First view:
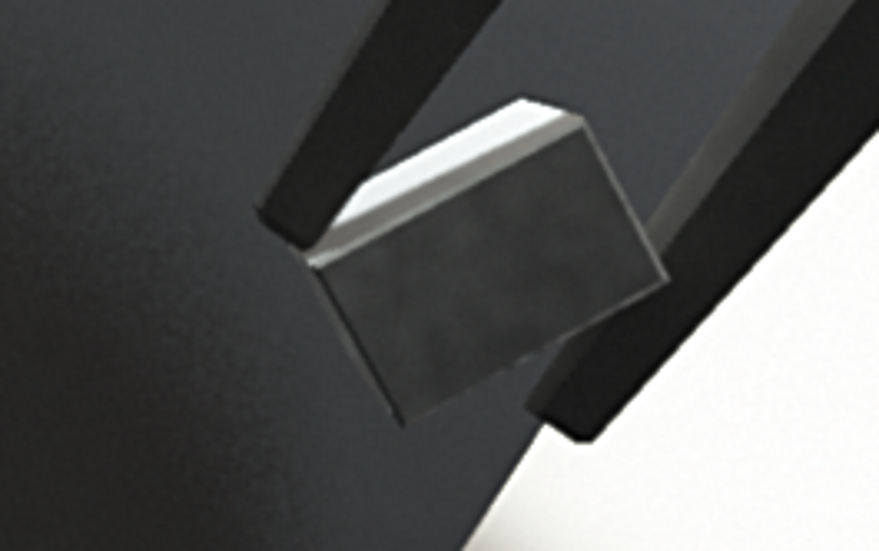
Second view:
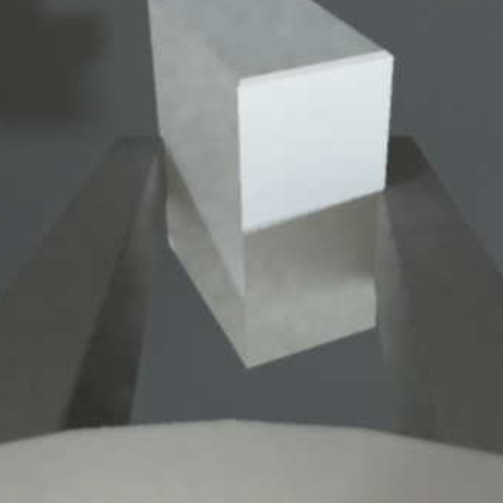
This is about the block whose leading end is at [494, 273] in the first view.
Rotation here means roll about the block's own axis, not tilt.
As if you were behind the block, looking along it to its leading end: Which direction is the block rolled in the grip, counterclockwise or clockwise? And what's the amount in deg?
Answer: 25° counterclockwise
